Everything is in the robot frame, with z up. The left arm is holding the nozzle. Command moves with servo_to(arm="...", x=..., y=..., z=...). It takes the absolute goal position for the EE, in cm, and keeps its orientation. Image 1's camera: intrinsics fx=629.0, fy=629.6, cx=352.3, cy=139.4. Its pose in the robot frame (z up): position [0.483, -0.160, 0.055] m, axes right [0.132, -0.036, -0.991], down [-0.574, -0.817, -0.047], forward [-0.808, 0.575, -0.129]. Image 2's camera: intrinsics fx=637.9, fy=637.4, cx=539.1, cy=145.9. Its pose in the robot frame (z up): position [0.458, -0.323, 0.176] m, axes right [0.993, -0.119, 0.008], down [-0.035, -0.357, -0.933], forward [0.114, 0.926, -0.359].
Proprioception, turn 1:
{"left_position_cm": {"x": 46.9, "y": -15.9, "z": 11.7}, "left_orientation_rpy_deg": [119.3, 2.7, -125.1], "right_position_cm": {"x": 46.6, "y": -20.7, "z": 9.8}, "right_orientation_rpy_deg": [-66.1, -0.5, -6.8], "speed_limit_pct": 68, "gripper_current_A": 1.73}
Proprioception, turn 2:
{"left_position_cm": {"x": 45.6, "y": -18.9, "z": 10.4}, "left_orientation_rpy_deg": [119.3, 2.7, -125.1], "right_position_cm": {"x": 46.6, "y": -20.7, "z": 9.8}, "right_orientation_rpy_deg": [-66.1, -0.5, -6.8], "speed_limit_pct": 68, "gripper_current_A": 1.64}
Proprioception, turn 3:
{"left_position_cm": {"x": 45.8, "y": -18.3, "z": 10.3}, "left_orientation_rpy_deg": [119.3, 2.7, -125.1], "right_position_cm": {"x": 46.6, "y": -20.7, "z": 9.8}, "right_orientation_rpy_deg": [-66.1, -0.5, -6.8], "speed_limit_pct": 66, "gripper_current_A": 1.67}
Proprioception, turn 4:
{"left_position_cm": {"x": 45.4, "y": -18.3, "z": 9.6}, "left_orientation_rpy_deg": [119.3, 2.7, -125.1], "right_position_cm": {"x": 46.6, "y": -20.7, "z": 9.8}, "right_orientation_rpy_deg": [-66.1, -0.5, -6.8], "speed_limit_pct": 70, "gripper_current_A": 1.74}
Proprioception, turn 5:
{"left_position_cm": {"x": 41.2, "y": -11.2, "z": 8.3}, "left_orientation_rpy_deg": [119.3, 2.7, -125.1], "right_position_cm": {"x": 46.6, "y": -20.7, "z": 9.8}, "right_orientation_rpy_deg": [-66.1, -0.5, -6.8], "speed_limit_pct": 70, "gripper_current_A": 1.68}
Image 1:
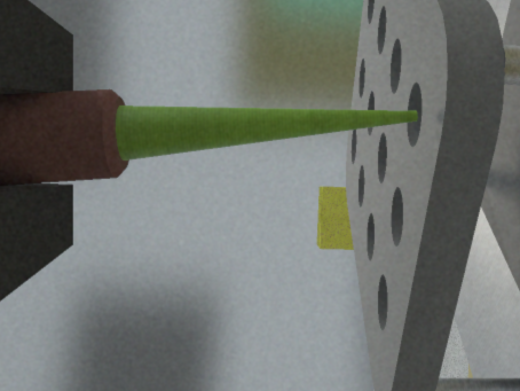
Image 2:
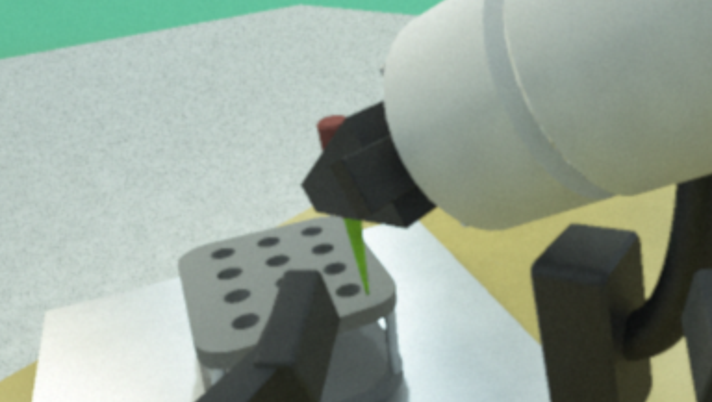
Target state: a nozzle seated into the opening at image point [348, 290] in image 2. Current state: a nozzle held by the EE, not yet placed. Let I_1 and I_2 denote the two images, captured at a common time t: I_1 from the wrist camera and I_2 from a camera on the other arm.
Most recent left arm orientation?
[119.3, 2.7, -125.1]

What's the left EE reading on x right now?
41.2 cm

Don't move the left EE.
servo_to(arm="left", x=41.2, y=-11.2, z=8.3)
